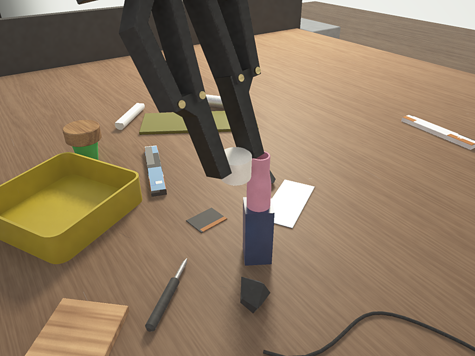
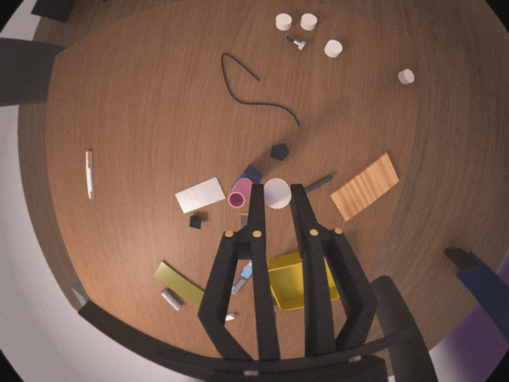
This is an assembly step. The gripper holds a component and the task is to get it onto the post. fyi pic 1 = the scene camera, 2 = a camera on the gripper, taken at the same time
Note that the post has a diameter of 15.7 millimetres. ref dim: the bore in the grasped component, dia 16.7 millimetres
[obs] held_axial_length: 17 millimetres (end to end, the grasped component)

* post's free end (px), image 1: (259, 155)
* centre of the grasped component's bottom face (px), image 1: (235, 176)
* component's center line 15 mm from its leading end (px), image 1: (235, 158)
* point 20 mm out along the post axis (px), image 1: (260, 131)
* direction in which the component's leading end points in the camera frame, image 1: [-0.01, 0.79, 0.61]
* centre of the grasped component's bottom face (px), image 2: (276, 190)
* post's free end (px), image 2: (236, 200)
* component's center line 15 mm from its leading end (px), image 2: (277, 194)
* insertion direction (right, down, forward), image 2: [0.11, -0.29, 0.95]
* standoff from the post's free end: 1.1 mm
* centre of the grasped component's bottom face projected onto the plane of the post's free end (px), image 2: (276, 190)
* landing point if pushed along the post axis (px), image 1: (235, 177)
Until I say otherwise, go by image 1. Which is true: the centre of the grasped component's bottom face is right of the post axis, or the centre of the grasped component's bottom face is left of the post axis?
left
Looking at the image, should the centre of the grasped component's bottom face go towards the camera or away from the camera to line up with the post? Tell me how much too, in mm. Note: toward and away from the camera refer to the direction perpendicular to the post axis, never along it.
away, 32.1 mm
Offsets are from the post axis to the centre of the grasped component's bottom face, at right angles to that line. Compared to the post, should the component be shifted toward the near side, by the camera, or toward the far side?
Toward the far side, 32.1 mm.
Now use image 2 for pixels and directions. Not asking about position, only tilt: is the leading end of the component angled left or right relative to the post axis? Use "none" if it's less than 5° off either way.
none
